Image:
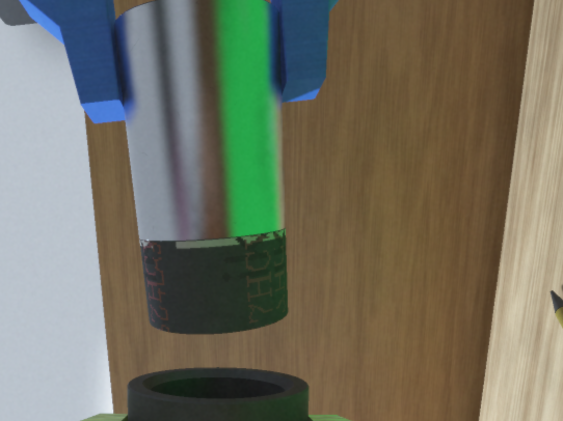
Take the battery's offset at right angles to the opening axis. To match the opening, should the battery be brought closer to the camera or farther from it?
Farther

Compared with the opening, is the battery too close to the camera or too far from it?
Too close

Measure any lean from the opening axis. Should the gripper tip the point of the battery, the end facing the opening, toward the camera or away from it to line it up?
Toward the camera

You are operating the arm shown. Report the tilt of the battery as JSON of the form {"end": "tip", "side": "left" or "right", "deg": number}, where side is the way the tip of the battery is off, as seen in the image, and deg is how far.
{"end": "tip", "side": "right", "deg": 4.5}

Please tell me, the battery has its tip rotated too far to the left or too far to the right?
Too far to the right.
